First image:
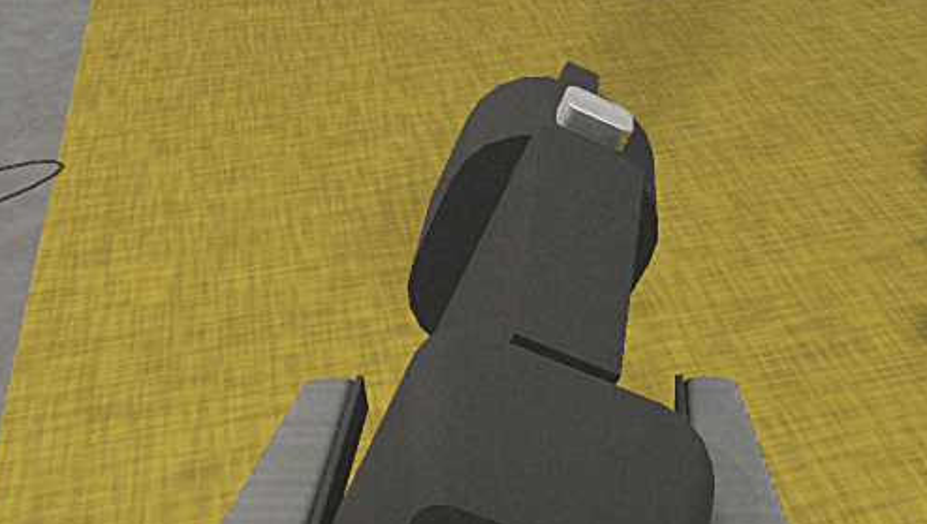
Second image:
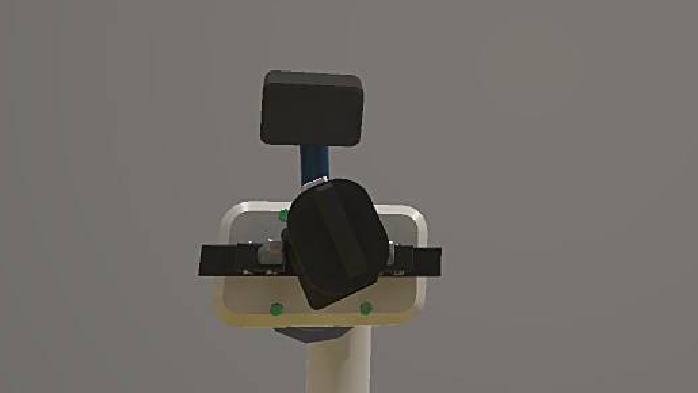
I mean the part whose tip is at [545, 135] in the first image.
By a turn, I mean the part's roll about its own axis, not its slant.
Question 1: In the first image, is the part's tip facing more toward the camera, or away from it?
Away
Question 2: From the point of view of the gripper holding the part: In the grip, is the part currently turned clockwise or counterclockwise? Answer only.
Clockwise
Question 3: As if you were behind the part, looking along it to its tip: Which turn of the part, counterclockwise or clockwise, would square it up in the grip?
Counterclockwise
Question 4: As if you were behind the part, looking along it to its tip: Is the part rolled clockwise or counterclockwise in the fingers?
Clockwise
